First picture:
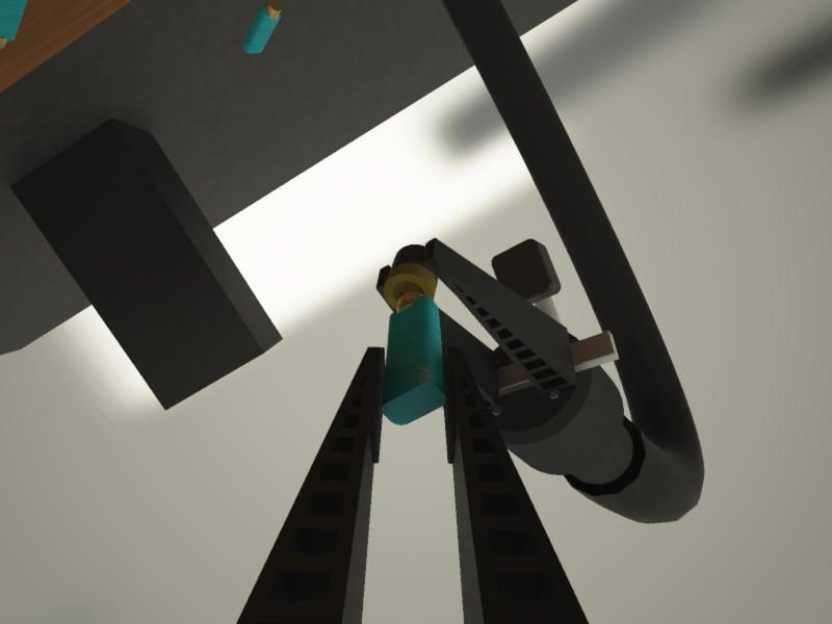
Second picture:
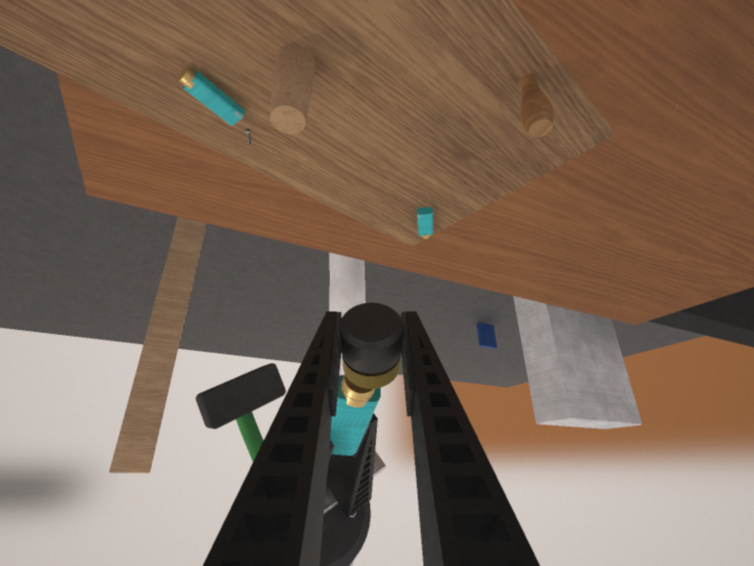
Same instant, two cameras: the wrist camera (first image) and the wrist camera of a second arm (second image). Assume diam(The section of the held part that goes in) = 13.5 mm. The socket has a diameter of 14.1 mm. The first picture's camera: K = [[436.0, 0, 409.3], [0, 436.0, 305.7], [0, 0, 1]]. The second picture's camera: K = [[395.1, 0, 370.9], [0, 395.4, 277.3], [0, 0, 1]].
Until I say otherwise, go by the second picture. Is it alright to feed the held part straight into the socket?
Not yet. Swing the held part's back end 13° to the right, pivoting on its tip. Move the held part 4.3 mm to the right and 0.6 mm away from the viewer. Then slide it straight in.
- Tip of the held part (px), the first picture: (413, 305)
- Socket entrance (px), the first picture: (408, 294)
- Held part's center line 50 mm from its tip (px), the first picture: (413, 393)
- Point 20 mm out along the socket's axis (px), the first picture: (399, 326)
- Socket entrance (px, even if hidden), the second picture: (371, 364)
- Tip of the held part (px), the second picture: (360, 379)
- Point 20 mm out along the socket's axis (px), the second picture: (371, 393)
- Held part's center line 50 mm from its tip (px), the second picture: (339, 438)
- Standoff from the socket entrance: 8.8 mm
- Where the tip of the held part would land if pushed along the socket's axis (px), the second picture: (360, 365)
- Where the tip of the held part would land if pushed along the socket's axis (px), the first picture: (417, 291)
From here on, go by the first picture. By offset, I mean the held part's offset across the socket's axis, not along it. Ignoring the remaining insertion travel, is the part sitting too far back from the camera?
No.
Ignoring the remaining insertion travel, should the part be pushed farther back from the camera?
Yes.
